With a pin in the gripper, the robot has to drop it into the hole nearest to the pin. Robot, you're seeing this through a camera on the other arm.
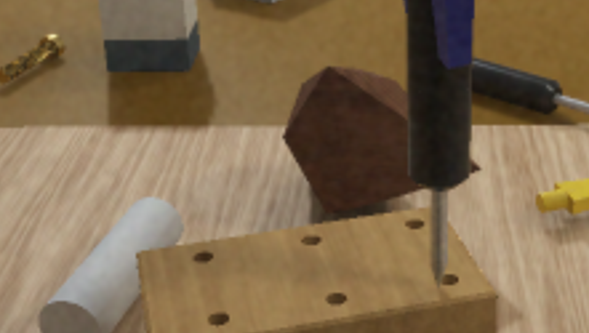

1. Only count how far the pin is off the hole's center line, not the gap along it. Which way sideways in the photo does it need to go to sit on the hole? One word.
right

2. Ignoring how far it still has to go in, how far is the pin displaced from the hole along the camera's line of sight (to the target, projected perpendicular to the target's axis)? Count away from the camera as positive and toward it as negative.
-3 mm
